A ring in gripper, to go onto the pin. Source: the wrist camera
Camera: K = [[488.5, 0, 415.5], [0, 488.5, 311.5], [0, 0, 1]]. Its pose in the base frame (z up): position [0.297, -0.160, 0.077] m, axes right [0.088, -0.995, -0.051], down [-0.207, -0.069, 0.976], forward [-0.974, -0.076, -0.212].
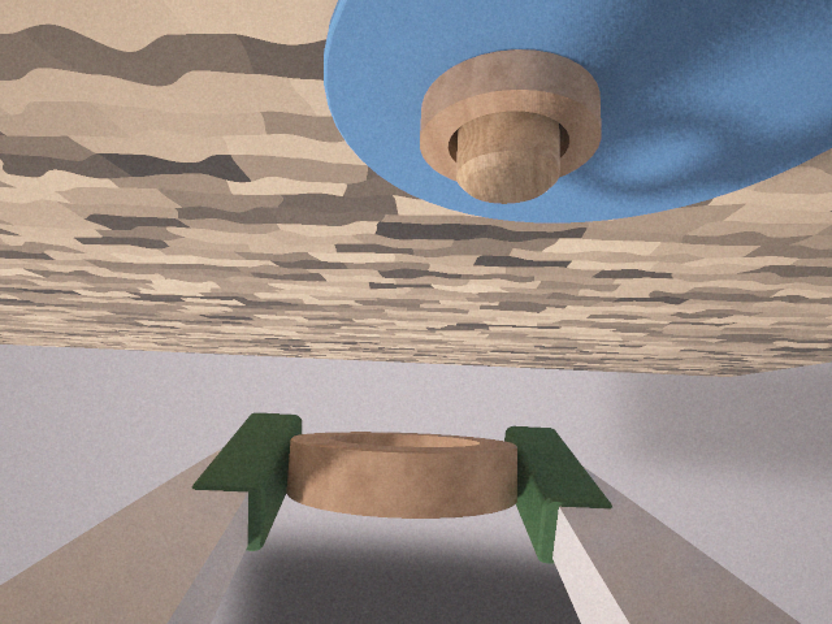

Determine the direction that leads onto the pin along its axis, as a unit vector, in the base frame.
[0.00, 0.00, -1.00]
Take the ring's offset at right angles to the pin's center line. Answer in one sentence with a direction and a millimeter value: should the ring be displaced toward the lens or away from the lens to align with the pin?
It should be displaced 11.3 mm away from the lens.
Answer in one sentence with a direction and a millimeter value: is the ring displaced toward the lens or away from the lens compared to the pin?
It is displaced 11.3 mm toward the lens.
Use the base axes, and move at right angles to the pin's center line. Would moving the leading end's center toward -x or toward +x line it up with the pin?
-x
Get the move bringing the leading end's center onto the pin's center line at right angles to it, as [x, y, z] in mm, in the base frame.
[-7.8, -21.3, 0.0]
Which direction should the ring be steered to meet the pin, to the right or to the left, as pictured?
It should be steered to the right.
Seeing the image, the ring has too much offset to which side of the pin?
The left
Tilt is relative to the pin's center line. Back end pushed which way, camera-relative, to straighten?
Toward the camera.
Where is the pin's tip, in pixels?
(506, 185)
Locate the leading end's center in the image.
(404, 439)
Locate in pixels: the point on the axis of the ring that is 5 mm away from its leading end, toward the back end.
(403, 467)
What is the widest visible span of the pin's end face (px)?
86 px
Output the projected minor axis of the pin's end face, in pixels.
39 px
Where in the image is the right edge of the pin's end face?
(549, 186)
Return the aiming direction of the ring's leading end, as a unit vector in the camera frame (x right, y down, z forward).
[0.04, -0.98, 0.18]
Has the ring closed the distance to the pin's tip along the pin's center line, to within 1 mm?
No
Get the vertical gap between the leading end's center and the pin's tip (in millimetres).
58.4 mm
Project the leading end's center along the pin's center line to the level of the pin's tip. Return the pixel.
(419, 160)
